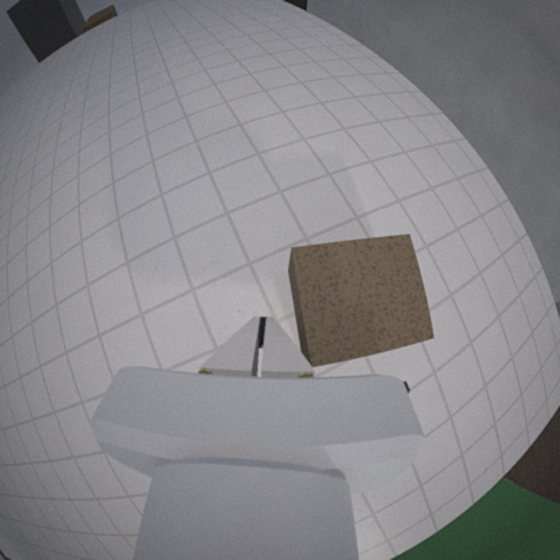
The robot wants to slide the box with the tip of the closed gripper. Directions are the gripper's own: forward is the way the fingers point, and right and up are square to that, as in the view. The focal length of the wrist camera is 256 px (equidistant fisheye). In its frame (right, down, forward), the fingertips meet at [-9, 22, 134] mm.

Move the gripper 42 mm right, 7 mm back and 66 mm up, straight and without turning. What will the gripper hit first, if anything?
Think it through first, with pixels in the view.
Path of the gripper's tip: [263, 322] to [365, 202]
Height above the table: 18 mm to 67 mm
After 13 mm, a finger hits the box at [310, 363].
Answer: The box
